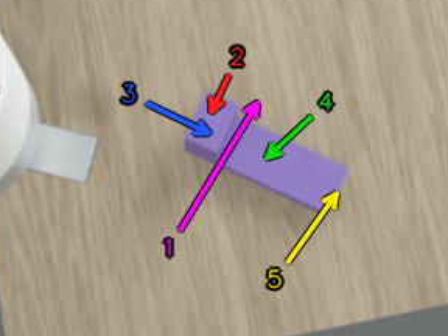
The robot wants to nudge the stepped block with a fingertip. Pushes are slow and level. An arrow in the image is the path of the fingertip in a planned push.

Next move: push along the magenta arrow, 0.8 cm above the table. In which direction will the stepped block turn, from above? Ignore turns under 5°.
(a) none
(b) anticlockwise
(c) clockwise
c
